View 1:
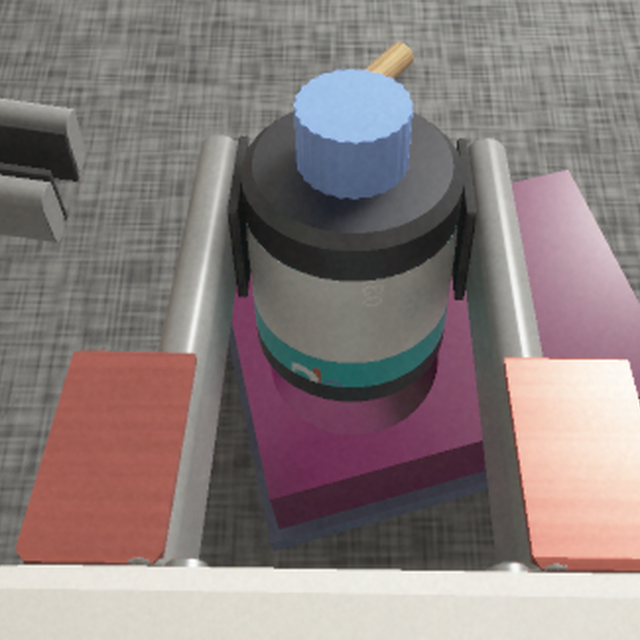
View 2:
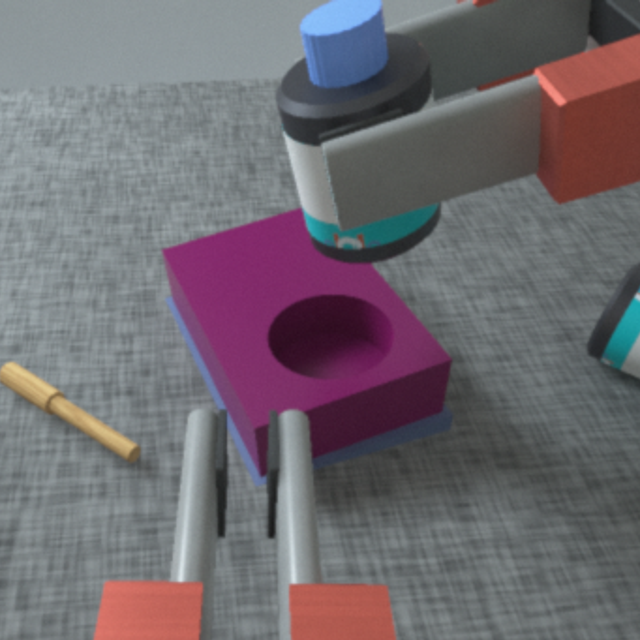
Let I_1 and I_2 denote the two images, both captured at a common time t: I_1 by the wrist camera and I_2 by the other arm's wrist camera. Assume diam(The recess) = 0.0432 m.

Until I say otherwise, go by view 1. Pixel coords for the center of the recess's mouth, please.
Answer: (353, 352)
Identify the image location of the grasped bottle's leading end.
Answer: (350, 327)
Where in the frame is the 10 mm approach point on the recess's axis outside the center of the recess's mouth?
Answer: (353, 334)
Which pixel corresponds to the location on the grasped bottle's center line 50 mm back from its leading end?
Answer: (352, 143)
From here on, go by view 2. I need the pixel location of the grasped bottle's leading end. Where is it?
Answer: (374, 226)
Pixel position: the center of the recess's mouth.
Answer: (330, 334)
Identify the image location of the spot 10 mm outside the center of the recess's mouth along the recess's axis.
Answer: (330, 311)
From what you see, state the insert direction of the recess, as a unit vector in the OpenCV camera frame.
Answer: [0.10, 0.62, 0.78]
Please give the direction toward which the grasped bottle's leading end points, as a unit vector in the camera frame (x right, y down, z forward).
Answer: [0.28, 0.60, 0.75]
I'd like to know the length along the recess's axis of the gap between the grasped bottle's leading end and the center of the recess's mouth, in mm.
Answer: 40.5 mm
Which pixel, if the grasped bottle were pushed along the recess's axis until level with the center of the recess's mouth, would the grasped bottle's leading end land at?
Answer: (368, 329)
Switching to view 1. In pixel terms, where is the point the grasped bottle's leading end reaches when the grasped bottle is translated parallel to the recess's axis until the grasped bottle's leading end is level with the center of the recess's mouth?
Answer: (352, 402)
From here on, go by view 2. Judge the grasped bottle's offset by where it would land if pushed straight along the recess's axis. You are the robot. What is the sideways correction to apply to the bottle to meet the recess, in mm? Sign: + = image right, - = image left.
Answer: -13.1 mm
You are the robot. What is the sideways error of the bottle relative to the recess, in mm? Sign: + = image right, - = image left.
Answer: +13.1 mm
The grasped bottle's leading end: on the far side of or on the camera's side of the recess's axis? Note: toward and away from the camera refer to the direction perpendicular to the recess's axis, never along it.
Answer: far side
